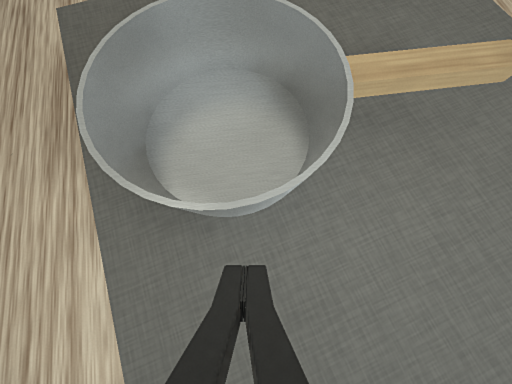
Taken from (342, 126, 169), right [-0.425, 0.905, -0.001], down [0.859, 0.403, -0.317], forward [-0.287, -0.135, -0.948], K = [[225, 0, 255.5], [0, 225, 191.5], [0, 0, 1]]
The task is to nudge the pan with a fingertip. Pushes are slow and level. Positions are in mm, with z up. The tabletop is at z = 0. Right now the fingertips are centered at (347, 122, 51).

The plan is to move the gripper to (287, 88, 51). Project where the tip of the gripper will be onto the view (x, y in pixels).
(238, 149)

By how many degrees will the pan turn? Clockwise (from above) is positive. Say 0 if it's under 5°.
0

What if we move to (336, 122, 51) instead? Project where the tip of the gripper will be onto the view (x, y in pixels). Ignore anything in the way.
(254, 253)

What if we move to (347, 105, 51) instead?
(214, 258)

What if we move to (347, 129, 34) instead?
(257, 279)

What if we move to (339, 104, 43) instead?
(222, 245)

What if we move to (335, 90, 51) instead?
(201, 224)
